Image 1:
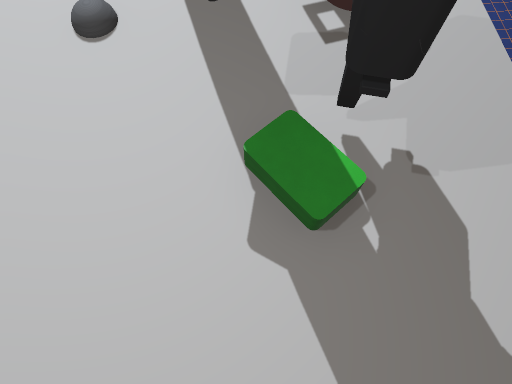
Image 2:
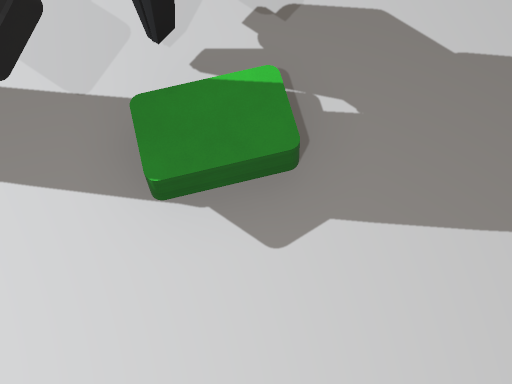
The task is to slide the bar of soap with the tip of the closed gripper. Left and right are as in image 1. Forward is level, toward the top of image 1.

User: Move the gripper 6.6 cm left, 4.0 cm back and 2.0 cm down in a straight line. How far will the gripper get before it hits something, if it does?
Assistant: About 3.1 cm
